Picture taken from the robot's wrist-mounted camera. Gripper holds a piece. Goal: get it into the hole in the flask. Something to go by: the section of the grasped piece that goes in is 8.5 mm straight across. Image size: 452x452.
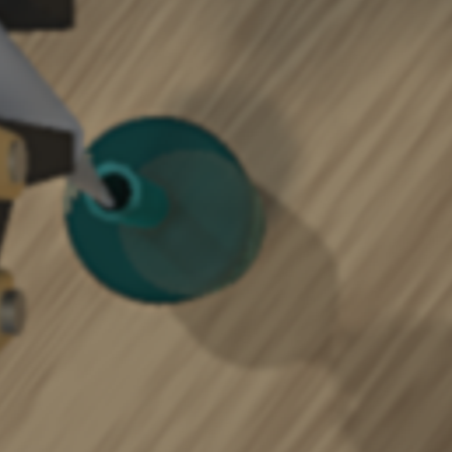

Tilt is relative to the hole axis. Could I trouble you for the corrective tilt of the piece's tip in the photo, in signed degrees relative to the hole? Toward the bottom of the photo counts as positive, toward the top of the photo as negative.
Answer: -10°
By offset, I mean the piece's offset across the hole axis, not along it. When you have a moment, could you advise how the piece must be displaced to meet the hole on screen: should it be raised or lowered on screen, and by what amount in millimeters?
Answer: Raised, 2.6 mm
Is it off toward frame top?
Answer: No
